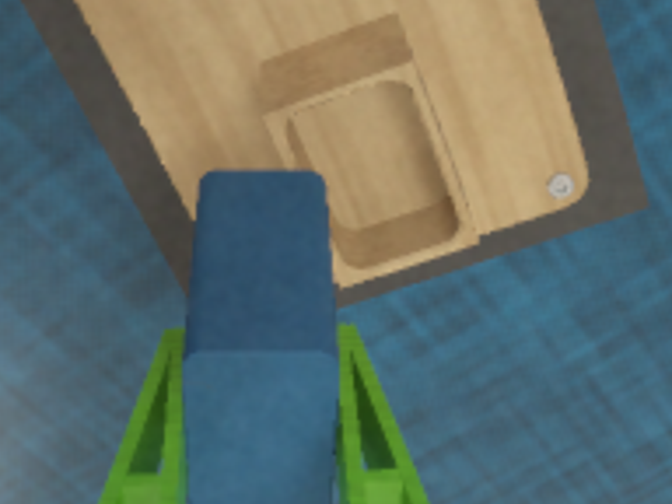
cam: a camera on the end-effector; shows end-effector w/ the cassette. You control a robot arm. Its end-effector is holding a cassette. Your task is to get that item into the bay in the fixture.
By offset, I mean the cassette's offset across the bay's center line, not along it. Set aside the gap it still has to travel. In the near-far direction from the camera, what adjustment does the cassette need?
Move it nearer the camera.
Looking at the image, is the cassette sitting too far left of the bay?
Yes
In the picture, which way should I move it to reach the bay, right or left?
right
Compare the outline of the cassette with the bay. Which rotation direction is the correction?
Counterclockwise
